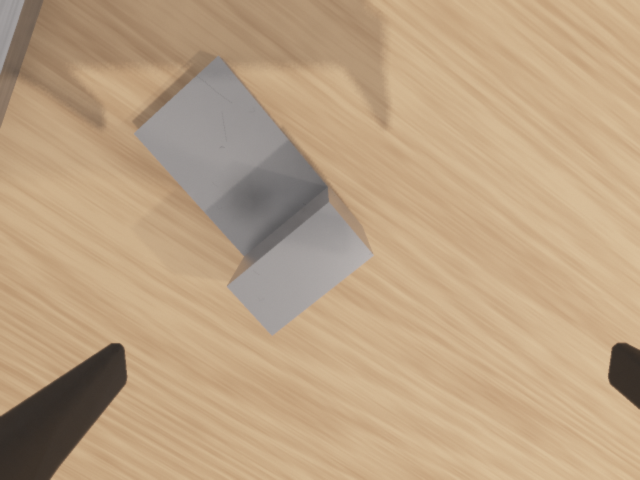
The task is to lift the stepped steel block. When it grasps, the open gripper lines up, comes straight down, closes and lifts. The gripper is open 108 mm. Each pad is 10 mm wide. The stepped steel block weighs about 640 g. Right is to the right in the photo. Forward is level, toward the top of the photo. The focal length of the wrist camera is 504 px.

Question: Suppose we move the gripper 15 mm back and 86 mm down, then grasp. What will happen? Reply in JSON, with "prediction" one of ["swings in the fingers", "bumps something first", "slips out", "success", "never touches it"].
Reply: {"prediction": "slips out"}
